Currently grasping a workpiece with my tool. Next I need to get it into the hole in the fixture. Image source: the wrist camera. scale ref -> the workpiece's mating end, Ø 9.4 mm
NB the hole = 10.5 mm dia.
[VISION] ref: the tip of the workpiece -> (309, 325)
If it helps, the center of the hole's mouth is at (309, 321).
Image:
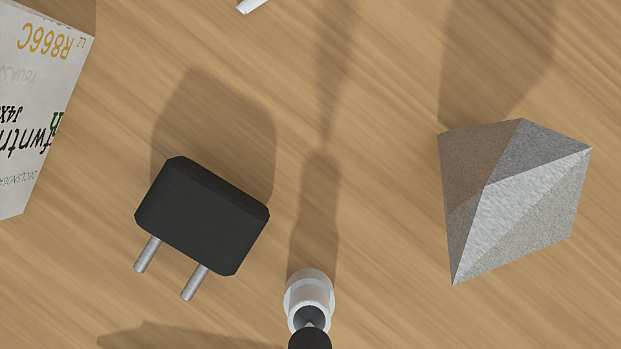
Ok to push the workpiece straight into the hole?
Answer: Yes. It's lined up and straight, so push it straight in.

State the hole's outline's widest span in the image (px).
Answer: 33

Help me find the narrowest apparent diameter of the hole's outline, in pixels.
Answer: 32

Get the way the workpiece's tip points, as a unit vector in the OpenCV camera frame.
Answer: [0.00, -0.10, 0.99]

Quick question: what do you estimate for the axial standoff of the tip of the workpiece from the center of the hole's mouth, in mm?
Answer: 4.5

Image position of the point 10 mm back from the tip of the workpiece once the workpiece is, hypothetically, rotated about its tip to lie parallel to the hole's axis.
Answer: (309, 338)

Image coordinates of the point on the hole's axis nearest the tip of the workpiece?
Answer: (309, 326)

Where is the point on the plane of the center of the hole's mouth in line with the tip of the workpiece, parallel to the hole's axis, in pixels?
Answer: (309, 320)
